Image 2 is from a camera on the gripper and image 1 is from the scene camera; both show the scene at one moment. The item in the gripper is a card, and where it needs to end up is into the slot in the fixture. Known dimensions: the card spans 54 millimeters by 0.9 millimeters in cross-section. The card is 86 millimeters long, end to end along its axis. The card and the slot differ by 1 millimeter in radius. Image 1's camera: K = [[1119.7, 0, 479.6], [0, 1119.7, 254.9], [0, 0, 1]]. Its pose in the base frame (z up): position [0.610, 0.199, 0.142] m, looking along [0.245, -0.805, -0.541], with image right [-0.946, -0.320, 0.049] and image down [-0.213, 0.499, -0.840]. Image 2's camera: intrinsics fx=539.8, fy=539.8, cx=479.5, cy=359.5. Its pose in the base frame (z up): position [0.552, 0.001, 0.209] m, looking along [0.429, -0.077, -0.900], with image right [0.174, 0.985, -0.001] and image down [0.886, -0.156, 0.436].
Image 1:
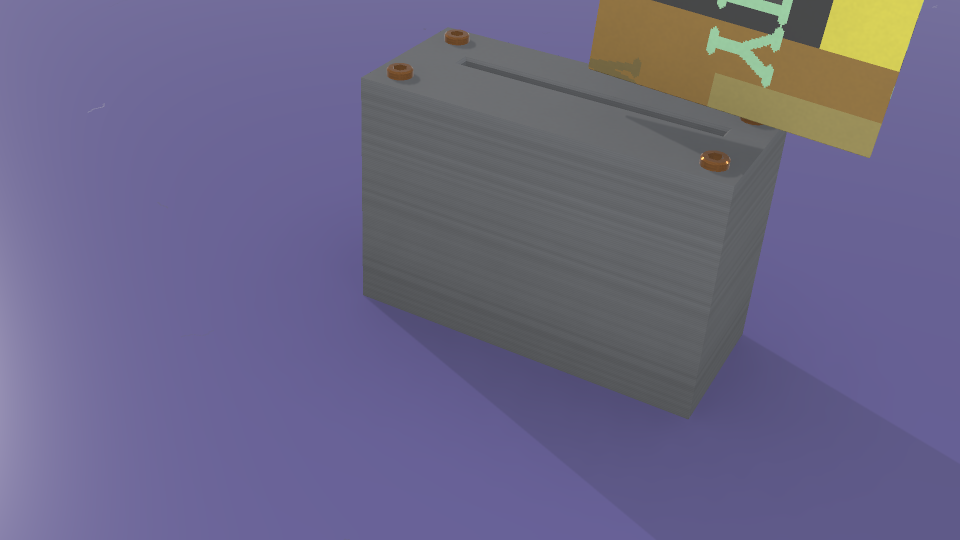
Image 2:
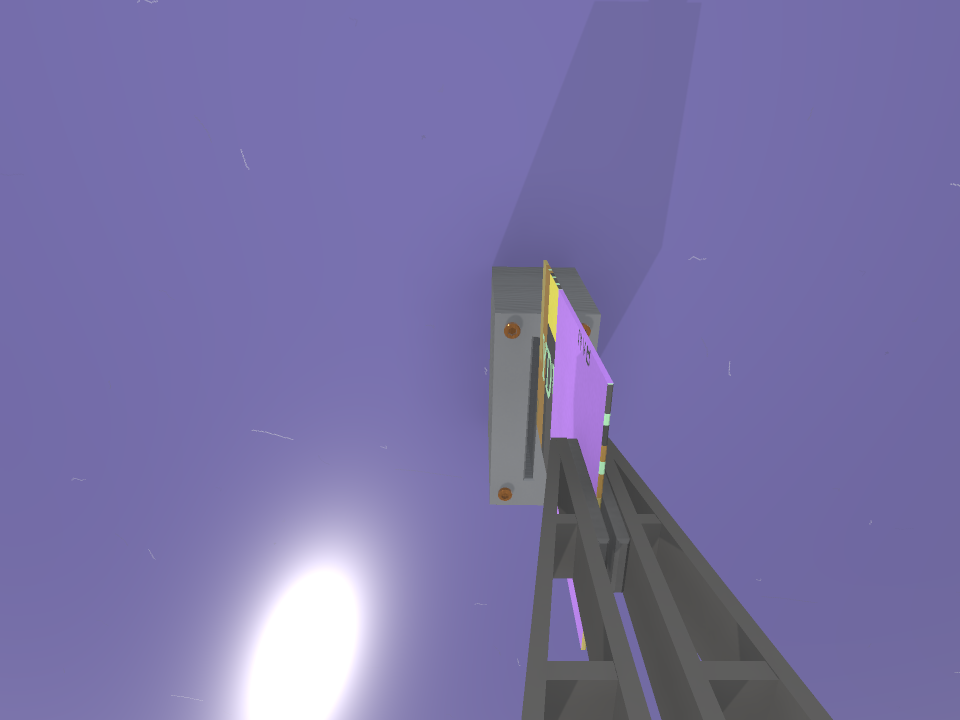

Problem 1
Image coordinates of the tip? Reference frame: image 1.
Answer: (723, 111)

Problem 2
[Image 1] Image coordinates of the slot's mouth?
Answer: (587, 94)

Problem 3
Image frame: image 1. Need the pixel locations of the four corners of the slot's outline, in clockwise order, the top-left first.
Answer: (459, 62), (466, 58), (727, 128), (722, 134)

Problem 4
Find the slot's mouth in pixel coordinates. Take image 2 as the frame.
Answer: (533, 413)

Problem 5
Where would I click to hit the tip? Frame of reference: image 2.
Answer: (541, 346)

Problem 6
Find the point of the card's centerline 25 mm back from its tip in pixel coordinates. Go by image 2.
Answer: (550, 379)

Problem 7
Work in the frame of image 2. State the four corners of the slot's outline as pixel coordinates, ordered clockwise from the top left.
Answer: (533, 337), (542, 338), (532, 479), (524, 479)

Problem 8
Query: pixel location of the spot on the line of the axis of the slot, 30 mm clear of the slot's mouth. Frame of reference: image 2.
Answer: (542, 467)

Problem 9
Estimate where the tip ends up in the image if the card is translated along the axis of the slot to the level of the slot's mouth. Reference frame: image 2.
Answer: (539, 340)

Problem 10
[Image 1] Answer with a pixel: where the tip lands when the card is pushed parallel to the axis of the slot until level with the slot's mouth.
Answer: (719, 131)

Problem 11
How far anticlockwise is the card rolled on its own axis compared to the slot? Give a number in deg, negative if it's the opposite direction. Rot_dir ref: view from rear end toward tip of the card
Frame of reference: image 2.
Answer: 1

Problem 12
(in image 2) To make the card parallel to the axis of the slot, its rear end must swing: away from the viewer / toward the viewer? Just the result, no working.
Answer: away

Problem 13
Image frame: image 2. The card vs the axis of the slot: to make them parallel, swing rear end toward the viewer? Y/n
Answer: no

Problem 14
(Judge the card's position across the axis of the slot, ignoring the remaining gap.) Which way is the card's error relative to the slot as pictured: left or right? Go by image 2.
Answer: Right

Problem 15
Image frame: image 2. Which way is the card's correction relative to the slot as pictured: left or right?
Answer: Left

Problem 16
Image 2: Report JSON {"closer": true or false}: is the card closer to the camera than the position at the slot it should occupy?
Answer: {"closer": true}

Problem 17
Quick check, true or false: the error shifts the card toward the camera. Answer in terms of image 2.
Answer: True
